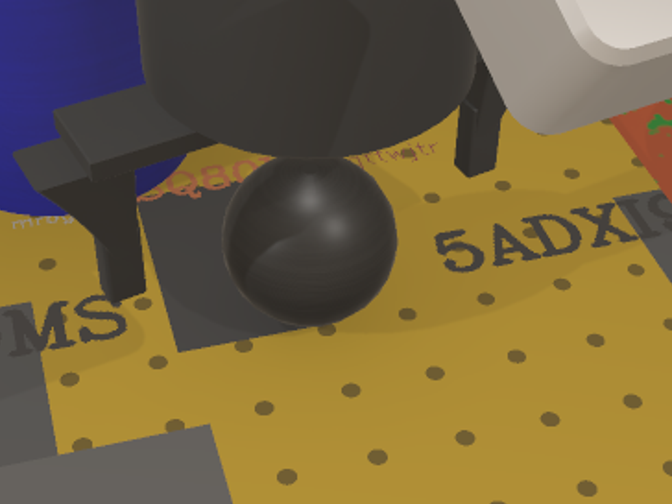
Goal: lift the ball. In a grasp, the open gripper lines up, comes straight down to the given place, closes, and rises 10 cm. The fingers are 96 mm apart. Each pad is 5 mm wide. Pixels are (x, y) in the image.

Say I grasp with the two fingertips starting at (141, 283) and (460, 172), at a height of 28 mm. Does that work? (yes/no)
yes
